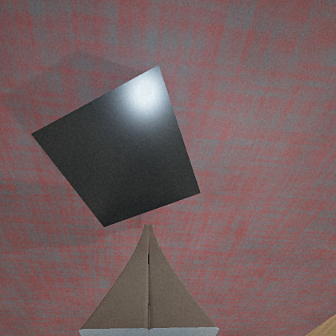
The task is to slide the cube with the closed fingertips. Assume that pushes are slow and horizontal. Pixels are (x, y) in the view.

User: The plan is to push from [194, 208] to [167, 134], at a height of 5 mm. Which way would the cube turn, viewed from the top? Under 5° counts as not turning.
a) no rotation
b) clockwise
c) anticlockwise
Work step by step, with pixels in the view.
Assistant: In the view, it goes mostly up.
The center of mass is at [129, 147]. Projected to the push's height, it's at [132, 138].
The push's line passes right of the center of mass.
Pushing up, right of the center of mass, turns it counterclockwise.
Answer: c
